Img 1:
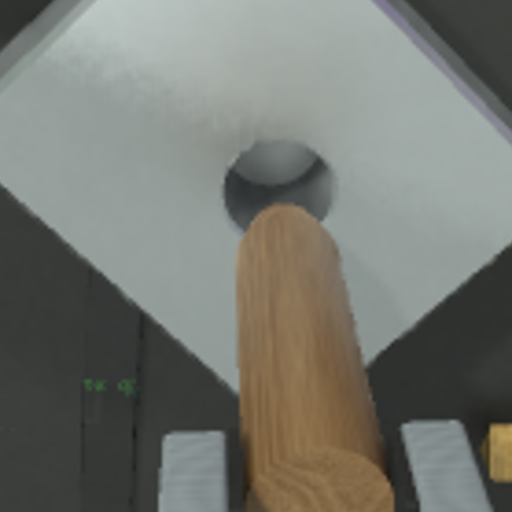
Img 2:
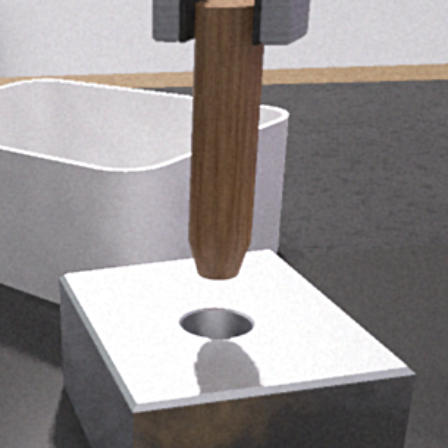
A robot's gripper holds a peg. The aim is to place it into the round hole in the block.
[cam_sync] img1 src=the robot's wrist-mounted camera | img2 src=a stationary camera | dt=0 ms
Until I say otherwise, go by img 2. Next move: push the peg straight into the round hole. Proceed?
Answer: Yes. It's lined up and straight, so guide it straight in.
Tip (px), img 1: (283, 235)
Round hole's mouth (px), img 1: (278, 193)
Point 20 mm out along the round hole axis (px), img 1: (283, 233)
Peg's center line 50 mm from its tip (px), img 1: (300, 367)
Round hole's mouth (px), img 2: (216, 322)
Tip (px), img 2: (217, 273)
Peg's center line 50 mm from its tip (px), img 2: (225, 125)
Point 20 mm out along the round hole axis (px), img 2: (219, 269)
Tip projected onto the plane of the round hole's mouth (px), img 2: (215, 323)
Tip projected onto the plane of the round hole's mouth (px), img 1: (278, 197)
